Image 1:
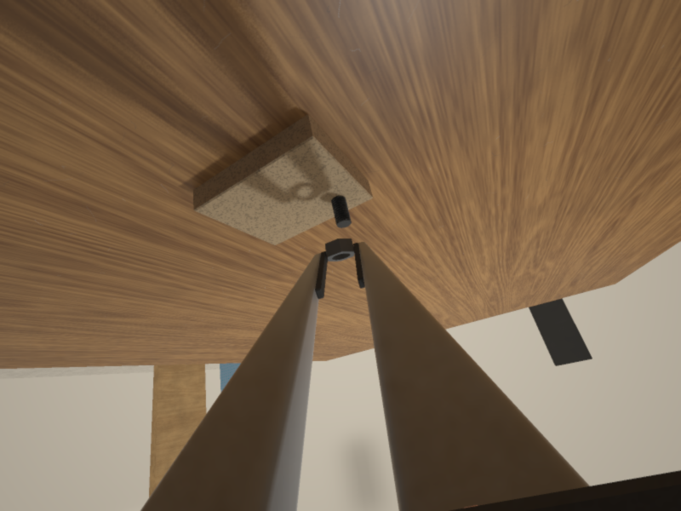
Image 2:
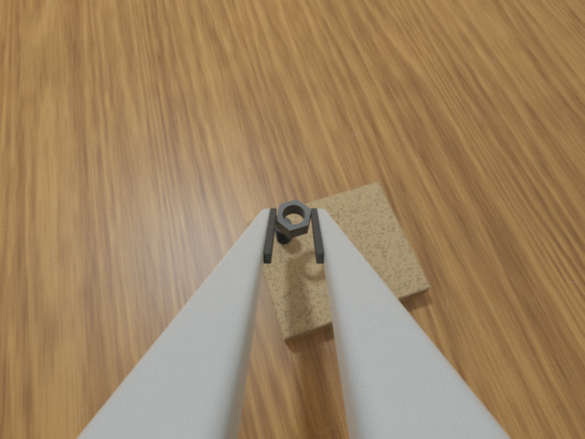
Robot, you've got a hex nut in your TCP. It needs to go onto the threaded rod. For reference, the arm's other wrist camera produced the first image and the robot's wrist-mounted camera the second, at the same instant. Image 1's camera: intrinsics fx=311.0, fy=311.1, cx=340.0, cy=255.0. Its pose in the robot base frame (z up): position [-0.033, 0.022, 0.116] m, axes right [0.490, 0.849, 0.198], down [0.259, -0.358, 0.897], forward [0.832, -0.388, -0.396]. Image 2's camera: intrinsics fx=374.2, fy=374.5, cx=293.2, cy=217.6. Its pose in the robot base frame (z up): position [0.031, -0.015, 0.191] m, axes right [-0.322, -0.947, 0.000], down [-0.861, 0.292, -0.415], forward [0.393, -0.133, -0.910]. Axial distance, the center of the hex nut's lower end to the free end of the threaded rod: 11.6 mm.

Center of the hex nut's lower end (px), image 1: (338, 243)
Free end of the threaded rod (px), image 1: (344, 224)
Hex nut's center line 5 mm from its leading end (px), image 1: (340, 253)
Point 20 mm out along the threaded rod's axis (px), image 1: (352, 260)
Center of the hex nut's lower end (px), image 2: (293, 223)
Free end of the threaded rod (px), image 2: (283, 224)
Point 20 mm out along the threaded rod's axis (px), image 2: (281, 204)
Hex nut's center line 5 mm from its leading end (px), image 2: (293, 216)
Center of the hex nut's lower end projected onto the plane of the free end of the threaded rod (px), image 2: (293, 234)
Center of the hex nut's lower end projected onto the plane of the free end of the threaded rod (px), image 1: (333, 222)
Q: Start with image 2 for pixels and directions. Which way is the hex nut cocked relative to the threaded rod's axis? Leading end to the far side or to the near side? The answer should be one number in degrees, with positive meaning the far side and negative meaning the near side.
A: -6.6
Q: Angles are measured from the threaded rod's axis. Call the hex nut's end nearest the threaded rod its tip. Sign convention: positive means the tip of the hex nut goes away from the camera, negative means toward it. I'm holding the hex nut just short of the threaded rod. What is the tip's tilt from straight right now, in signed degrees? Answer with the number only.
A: -6.6
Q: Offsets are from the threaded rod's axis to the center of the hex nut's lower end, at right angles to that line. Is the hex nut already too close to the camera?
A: Yes
